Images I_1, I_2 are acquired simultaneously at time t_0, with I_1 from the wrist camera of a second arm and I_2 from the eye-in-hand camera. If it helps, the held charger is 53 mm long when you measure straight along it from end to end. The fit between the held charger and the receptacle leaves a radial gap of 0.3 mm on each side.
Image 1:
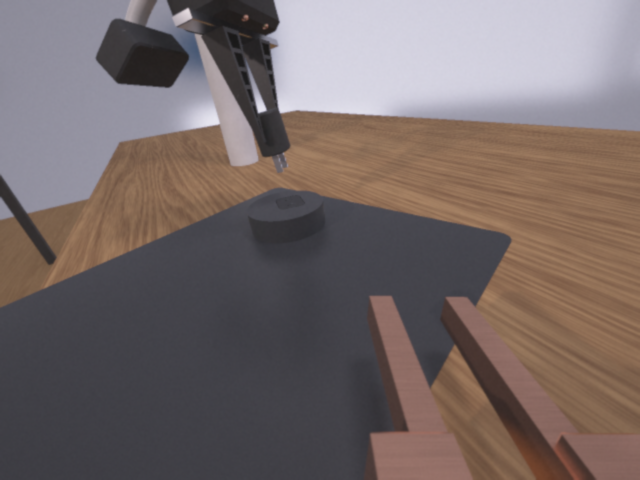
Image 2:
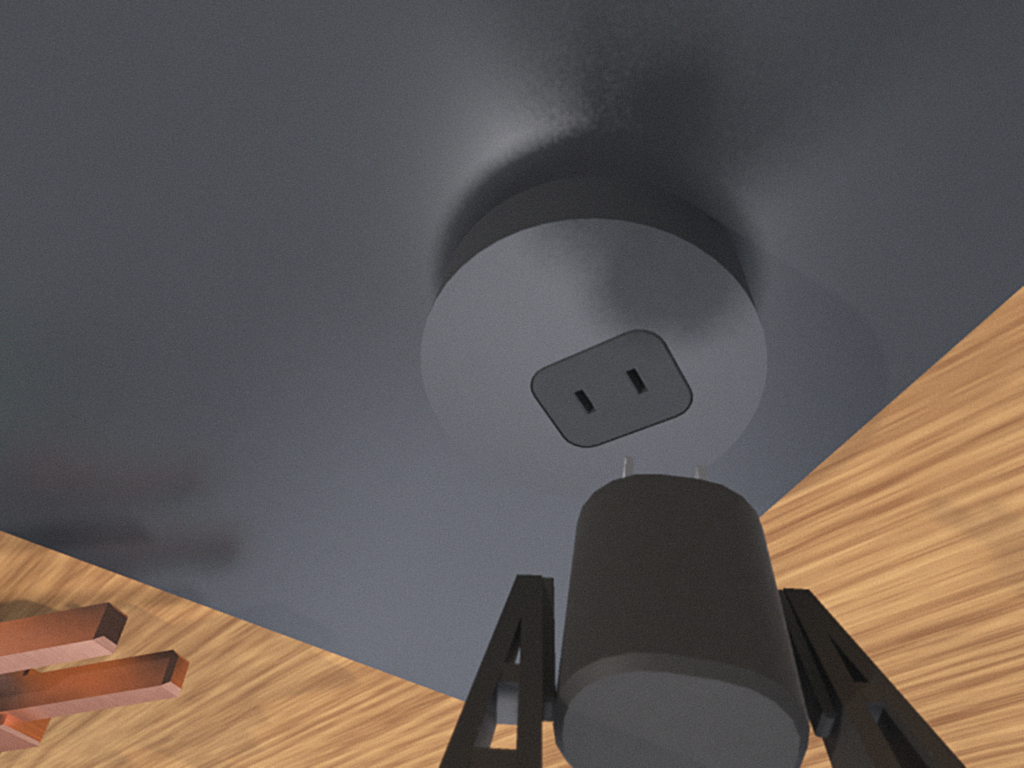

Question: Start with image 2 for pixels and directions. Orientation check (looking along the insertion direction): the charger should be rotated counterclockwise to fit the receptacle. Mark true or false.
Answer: True

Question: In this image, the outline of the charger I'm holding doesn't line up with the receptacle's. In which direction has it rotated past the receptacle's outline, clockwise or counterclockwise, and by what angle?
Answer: Clockwise, 32°.

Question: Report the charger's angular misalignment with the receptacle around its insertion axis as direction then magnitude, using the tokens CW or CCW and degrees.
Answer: CW 32

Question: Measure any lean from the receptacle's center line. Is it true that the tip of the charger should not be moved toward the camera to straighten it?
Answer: No

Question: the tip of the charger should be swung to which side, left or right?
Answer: left

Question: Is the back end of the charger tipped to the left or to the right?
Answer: left

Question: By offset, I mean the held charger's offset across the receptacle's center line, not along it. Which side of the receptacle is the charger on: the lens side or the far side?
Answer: the lens side

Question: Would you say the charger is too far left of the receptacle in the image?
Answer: No
